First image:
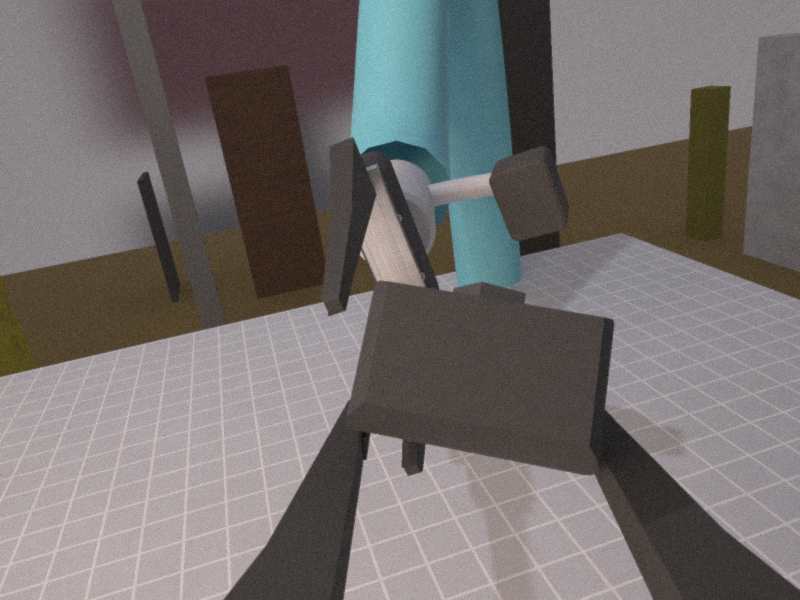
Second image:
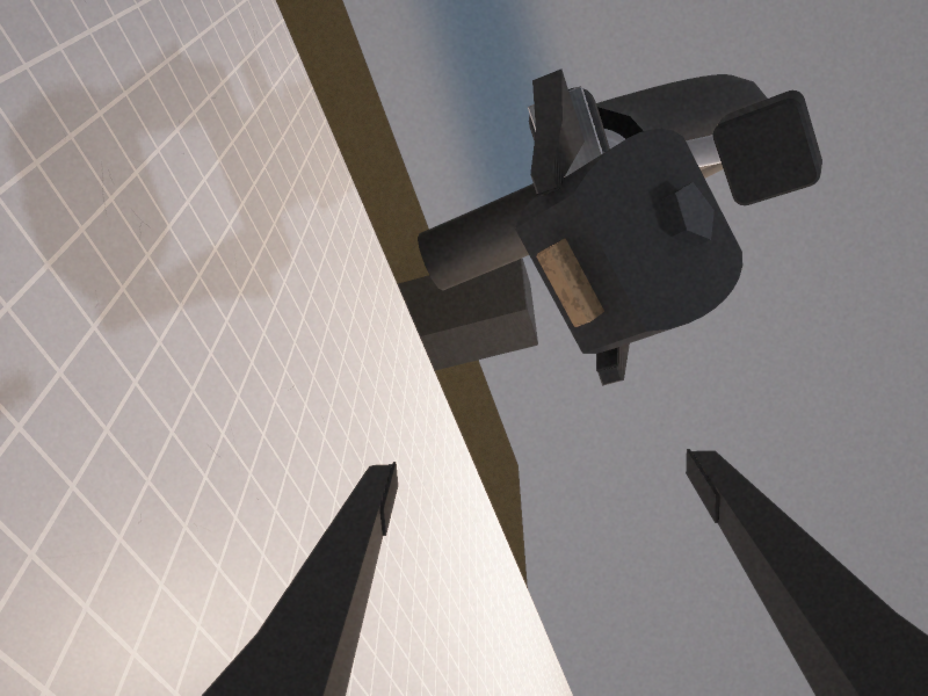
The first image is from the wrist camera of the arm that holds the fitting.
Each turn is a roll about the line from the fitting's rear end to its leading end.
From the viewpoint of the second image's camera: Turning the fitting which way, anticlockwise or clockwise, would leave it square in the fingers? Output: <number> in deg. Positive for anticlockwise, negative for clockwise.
-13
